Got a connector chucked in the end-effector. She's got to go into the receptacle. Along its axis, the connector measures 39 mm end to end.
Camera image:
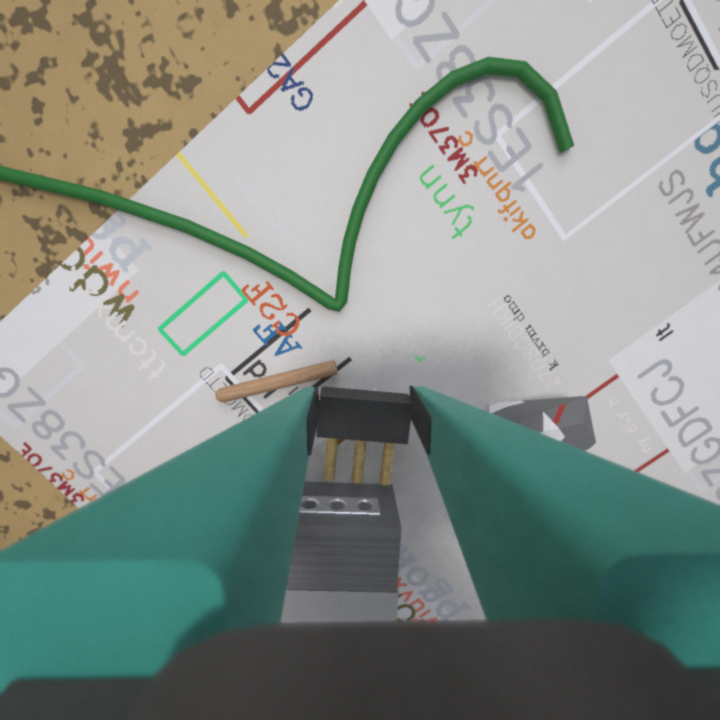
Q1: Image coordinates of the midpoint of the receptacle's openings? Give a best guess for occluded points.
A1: [337, 504]
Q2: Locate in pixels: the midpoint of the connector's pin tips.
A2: [356, 480]
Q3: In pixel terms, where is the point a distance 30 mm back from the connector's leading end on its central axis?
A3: [363, 414]
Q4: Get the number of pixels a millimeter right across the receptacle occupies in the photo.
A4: 2.3
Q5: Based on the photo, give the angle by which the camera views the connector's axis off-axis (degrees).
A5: 61°
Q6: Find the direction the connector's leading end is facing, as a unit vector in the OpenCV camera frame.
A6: [-0.09, 0.97, 0.22]
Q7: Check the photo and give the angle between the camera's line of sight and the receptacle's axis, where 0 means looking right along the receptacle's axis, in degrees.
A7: 58°
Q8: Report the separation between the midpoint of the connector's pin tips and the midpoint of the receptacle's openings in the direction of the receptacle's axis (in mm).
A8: 10.6 mm
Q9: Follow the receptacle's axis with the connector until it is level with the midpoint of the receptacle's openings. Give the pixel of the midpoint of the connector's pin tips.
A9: [355, 502]
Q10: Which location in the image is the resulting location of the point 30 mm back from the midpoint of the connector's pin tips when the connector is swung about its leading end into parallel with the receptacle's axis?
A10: [360, 414]
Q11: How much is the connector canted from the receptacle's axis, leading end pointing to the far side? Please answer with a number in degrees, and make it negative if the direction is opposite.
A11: 0
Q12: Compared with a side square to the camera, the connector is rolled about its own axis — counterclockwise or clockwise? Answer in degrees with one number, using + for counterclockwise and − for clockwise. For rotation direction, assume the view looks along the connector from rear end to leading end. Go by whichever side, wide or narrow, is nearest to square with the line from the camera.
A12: 4
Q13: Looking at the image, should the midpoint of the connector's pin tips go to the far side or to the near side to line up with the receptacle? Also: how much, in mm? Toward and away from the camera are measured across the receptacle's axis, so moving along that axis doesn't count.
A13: Near side, 1.7 mm
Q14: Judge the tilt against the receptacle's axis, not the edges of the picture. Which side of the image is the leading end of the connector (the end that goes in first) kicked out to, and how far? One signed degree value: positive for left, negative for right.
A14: 3°
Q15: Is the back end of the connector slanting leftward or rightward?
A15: It slants rightward.
